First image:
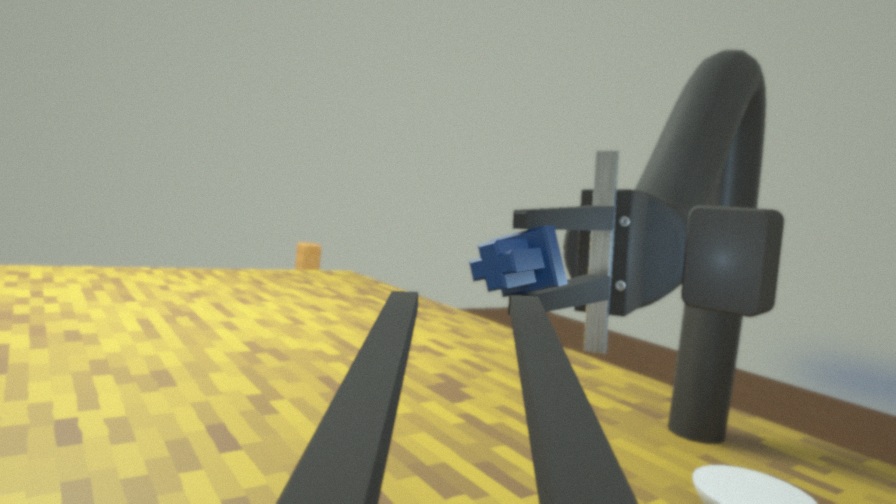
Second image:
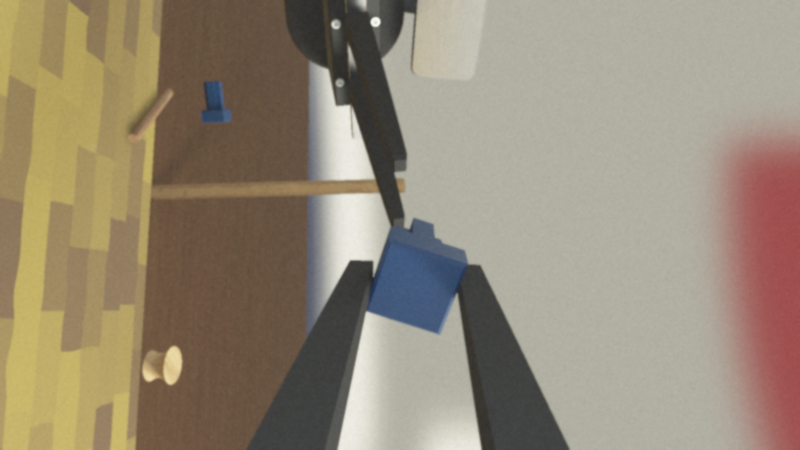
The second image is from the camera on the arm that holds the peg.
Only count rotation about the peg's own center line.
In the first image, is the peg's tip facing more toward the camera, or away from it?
Toward
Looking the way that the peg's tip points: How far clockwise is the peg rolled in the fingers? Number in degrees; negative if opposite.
+17
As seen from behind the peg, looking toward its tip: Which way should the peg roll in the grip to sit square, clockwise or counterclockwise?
Counterclockwise
